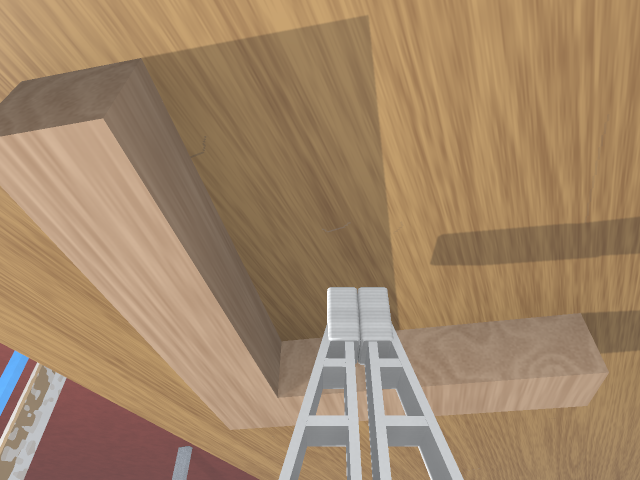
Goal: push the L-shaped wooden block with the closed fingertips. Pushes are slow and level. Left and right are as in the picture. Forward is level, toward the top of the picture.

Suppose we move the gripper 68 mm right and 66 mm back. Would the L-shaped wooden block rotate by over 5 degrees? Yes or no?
Yes
